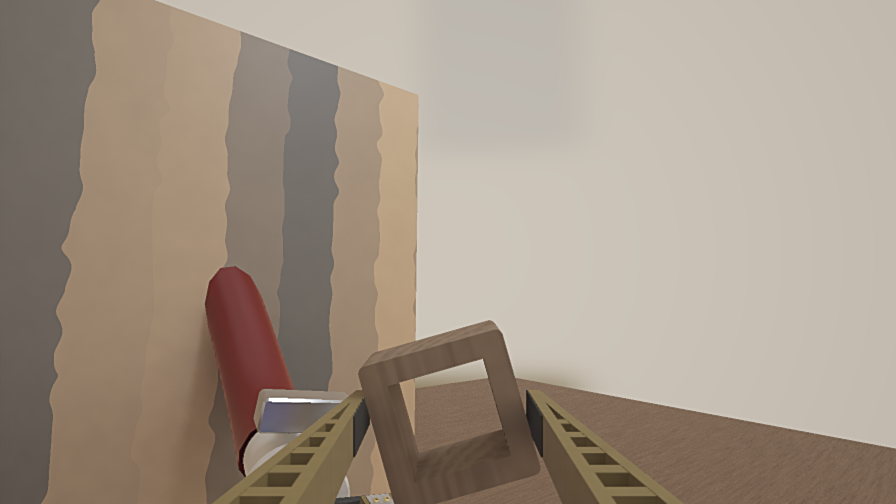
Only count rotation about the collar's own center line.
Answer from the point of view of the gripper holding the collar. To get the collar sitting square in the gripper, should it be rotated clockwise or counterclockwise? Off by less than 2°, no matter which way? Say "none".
Clockwise

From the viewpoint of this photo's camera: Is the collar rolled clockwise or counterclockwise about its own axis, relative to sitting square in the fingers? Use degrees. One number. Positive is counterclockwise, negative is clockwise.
16
